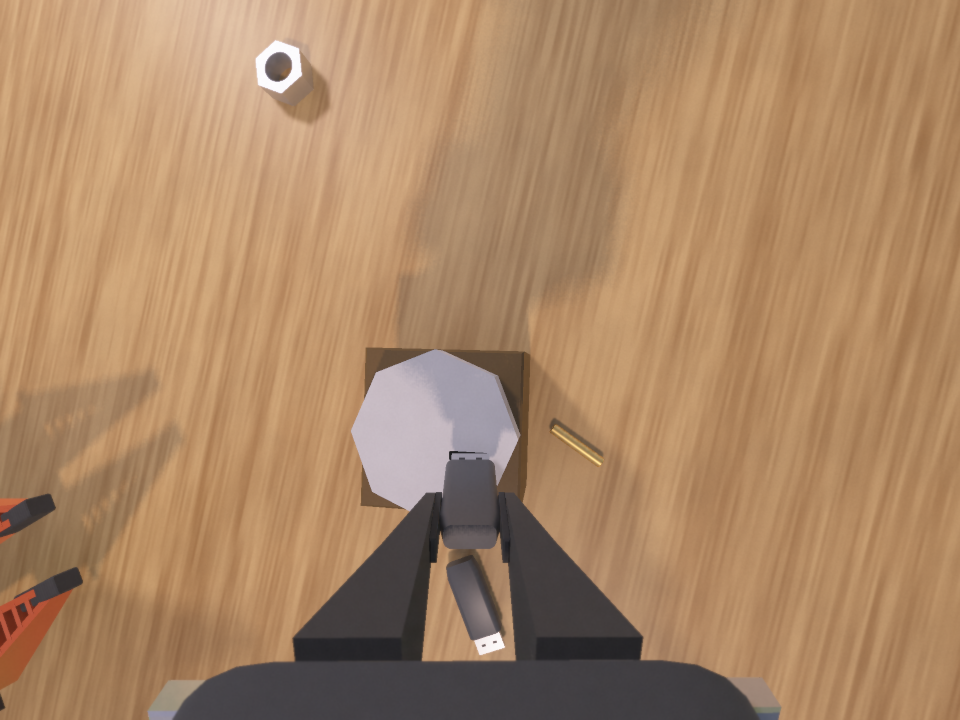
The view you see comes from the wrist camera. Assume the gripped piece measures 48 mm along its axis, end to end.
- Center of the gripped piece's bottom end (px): (470, 458)
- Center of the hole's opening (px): (467, 458)
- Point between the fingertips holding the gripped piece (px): (470, 501)
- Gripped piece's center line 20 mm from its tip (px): (470, 485)
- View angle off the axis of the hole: 15 deg
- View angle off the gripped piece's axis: 27 deg
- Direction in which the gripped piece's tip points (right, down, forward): [-0.02, -0.25, 0.97]
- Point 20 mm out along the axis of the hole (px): (457, 470)
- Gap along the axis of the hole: 3 mm
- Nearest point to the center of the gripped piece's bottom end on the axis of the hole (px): (466, 460)
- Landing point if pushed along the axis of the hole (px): (471, 457)
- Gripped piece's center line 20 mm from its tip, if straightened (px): (460, 470)

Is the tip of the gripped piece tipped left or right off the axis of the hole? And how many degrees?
9 deg left

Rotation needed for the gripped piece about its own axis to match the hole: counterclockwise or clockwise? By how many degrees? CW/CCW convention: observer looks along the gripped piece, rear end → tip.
0 deg

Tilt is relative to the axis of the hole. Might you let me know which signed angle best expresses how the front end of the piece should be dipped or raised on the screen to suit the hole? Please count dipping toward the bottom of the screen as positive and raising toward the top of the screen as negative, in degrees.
+15°

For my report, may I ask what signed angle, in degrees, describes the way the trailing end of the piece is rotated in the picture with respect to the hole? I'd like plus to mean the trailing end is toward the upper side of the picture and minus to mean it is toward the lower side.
-15°

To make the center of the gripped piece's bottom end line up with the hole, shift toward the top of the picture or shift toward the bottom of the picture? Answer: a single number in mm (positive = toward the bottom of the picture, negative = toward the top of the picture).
1
